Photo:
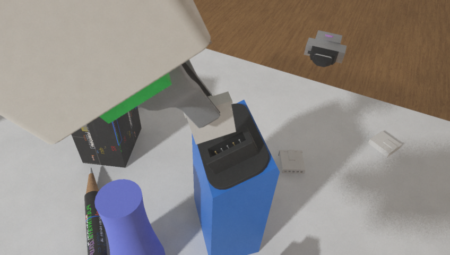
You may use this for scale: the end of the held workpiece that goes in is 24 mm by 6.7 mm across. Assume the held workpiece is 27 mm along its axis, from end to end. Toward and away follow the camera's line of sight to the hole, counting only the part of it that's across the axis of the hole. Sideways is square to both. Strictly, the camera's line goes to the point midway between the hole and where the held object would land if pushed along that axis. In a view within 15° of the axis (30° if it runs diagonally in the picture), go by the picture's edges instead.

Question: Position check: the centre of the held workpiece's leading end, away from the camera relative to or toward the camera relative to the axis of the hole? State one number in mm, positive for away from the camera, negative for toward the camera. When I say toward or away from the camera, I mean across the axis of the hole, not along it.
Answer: -4
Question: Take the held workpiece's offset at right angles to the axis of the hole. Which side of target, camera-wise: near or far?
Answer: Near.
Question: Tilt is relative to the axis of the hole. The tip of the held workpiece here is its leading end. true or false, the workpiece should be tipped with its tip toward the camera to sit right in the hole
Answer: true
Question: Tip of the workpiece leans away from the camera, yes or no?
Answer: Yes
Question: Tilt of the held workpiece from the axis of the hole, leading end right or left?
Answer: left
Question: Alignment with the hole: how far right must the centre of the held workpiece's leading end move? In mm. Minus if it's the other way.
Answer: 2
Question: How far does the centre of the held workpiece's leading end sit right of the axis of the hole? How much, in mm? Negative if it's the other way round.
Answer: -2
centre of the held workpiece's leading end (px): (214, 134)
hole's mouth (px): (226, 144)
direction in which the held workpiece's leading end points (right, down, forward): [0.13, 0.61, 0.78]
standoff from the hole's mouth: 18 mm
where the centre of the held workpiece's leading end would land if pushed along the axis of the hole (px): (225, 150)
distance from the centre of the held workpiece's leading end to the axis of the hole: 4 mm
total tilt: 14 deg
